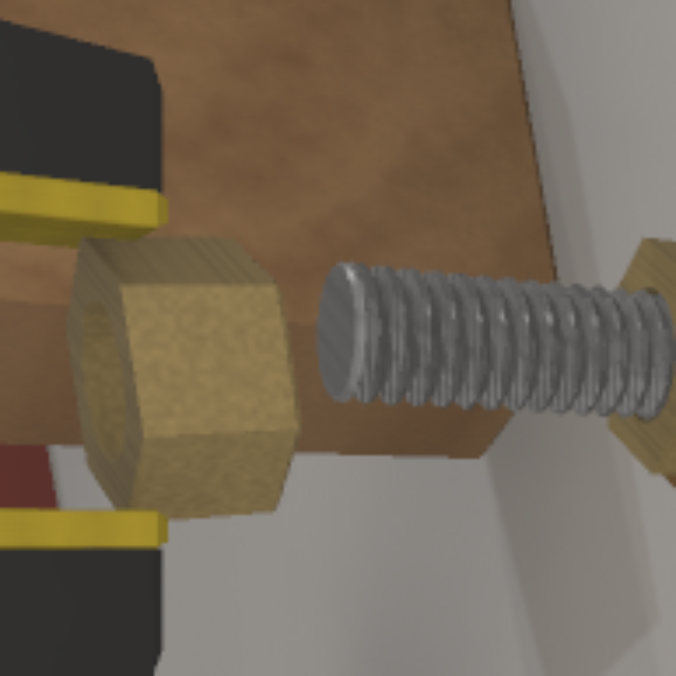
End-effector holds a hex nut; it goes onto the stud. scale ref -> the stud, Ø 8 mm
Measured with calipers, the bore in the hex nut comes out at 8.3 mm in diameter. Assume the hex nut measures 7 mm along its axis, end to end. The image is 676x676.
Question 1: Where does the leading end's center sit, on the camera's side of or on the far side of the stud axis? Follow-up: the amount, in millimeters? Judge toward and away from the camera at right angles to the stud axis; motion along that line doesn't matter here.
0.3 mm to the far side
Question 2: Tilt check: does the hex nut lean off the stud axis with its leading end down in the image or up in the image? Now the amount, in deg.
6° up
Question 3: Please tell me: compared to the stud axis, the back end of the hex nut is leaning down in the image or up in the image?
down
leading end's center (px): (258, 374)
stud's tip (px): (335, 331)
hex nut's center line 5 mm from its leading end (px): (145, 378)
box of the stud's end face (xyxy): [316, 261, 356, 401]
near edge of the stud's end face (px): (356, 332)
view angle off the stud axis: 76°
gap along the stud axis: 3.5 mm
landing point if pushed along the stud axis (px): (333, 379)
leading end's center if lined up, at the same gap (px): (261, 325)
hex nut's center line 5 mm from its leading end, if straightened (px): (144, 368)
